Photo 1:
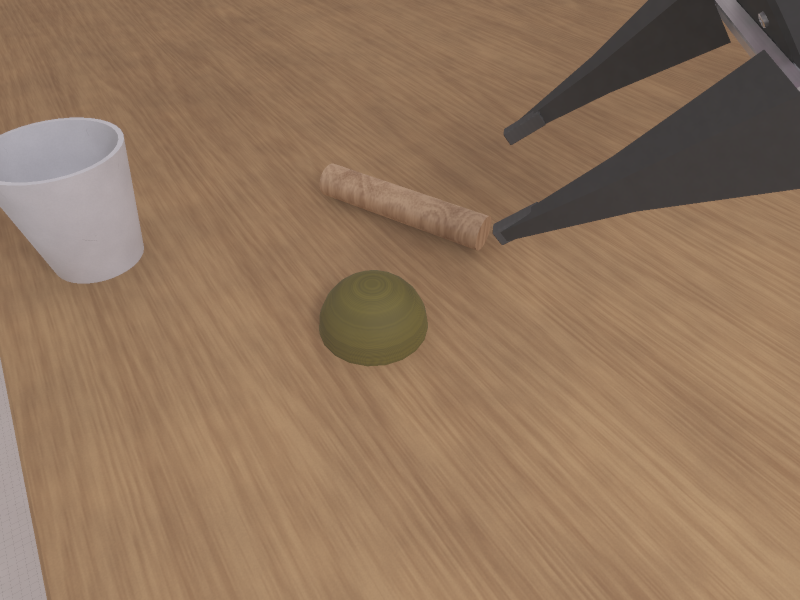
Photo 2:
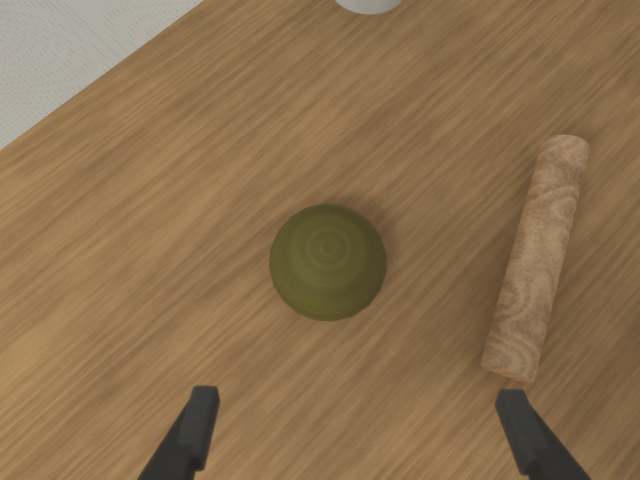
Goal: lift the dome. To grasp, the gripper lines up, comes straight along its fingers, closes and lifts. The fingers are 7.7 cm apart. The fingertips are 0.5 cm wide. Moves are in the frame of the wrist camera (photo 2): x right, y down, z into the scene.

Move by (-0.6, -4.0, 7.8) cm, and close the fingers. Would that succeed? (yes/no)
no

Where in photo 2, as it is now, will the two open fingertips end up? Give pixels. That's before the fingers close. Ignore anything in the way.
(246, 246) and (414, 247)

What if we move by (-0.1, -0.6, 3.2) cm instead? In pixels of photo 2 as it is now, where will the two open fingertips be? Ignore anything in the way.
(238, 343) and (456, 346)

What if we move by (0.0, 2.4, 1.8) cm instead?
(232, 446) and (473, 449)

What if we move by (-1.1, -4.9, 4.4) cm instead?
(217, 224) and (419, 226)

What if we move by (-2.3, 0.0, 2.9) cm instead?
(171, 363) and (393, 366)
